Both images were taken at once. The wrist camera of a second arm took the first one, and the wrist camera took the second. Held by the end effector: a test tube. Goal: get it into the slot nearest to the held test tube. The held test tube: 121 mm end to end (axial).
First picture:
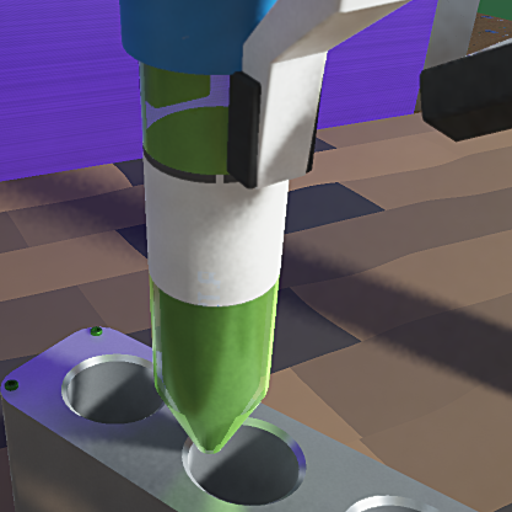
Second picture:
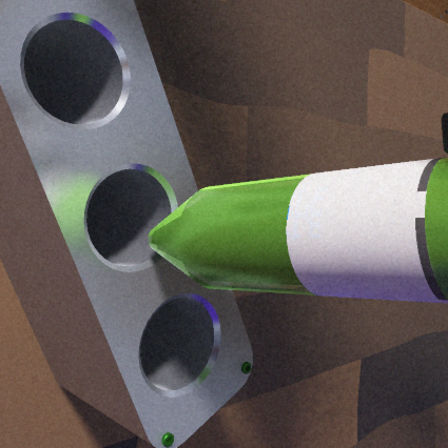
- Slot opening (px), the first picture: [243, 457]
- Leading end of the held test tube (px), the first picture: [209, 443]
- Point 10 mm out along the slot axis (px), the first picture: [246, 430]
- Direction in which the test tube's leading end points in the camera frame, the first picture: [0.04, 0.77, 0.63]
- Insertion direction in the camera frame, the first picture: [-0.01, 0.84, 0.53]
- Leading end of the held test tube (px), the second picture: [157, 238]
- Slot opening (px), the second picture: [134, 217]
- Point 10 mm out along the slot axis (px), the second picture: [152, 218]
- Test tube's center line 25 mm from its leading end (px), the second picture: [214, 237]
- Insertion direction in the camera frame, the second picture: [-0.67, 0.02, 0.74]
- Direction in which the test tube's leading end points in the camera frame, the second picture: [-0.74, 0.10, 0.66]
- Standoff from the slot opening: 2.2 mm
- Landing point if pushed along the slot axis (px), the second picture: [153, 238]
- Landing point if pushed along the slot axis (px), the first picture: [209, 449]
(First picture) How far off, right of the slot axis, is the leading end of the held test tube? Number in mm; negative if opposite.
-9.5
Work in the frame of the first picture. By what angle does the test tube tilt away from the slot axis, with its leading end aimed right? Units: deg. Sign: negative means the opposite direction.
2
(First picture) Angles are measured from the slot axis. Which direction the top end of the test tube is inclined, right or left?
It is inclined to the left.
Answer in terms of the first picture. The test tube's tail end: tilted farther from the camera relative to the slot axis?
No
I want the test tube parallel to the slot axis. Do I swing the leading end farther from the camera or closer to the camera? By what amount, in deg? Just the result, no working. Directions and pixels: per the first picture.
7 deg closer
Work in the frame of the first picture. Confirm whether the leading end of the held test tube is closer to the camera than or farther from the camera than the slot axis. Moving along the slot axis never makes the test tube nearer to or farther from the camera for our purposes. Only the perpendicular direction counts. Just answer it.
Farther
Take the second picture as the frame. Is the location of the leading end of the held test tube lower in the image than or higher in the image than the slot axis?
Lower
